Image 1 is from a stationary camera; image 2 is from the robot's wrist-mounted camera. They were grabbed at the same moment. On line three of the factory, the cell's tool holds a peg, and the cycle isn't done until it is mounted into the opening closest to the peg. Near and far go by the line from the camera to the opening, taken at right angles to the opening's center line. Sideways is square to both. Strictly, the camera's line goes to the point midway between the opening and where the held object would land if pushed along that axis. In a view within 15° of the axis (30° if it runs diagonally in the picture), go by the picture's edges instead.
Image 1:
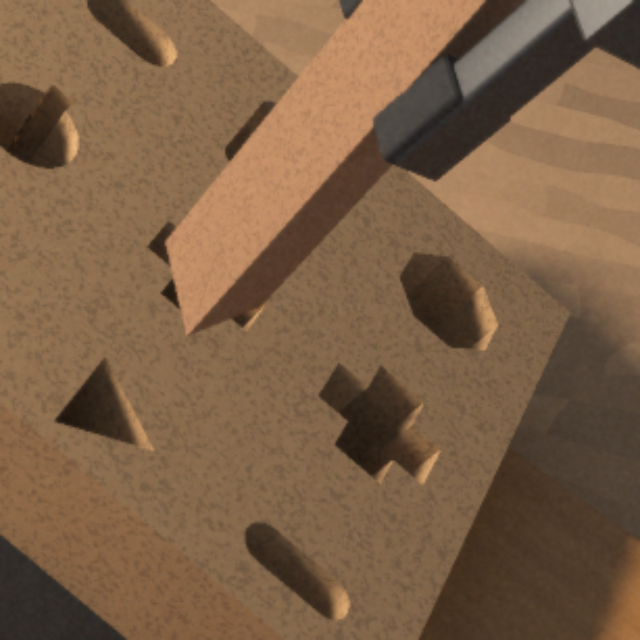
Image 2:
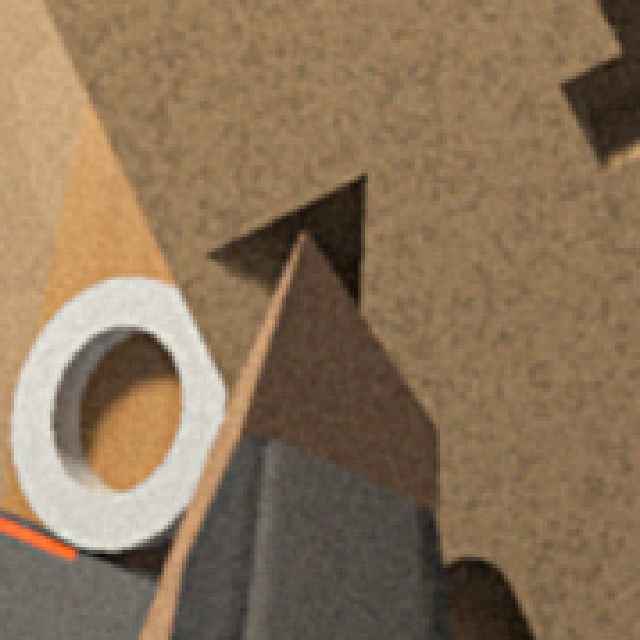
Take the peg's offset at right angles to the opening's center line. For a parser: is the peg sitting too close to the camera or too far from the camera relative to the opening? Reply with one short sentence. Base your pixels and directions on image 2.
It is too close to the camera.
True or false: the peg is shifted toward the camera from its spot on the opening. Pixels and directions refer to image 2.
True
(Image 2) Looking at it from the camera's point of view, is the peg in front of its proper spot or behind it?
front
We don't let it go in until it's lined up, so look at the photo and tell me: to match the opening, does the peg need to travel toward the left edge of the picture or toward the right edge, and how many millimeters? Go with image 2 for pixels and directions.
Toward the left edge, 5 mm
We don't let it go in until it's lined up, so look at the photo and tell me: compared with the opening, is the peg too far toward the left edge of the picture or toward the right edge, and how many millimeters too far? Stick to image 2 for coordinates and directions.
Toward the right edge, 5 mm
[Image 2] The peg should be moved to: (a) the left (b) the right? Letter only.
a
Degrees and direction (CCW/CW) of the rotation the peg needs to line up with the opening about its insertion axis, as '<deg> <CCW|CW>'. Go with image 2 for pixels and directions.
39 CW
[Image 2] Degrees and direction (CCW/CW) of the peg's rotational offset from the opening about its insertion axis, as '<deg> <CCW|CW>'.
39 CCW
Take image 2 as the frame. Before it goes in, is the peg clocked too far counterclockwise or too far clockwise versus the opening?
counterclockwise
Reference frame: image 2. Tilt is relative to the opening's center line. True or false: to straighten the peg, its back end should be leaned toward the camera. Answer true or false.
false
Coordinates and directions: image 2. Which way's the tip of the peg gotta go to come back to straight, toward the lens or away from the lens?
Toward
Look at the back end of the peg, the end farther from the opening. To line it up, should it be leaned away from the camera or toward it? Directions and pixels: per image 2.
Away
